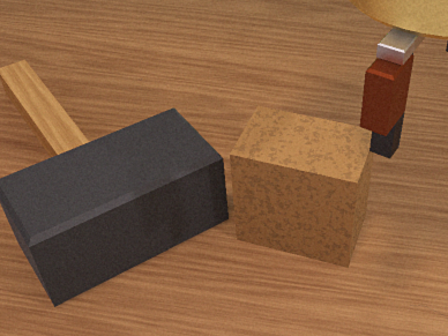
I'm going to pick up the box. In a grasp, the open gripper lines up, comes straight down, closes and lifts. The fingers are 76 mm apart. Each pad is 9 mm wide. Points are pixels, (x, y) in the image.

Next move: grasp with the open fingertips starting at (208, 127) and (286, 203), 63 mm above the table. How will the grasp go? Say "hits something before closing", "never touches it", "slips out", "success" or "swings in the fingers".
slips out
